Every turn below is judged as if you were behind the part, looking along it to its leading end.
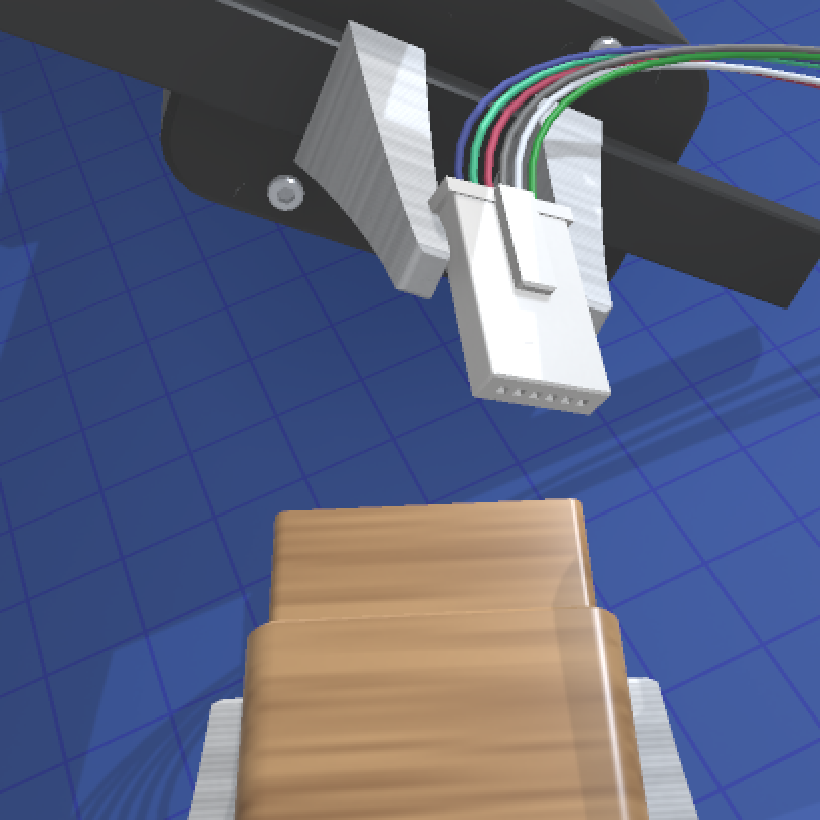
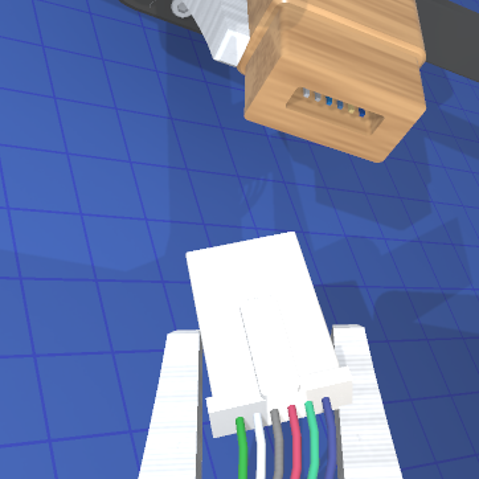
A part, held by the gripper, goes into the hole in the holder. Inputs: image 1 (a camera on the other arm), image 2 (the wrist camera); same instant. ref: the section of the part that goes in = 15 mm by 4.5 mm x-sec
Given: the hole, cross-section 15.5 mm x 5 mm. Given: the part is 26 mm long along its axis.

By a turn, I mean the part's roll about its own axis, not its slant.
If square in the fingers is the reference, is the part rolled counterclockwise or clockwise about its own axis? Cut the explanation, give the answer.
Counterclockwise
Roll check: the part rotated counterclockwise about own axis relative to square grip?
Yes
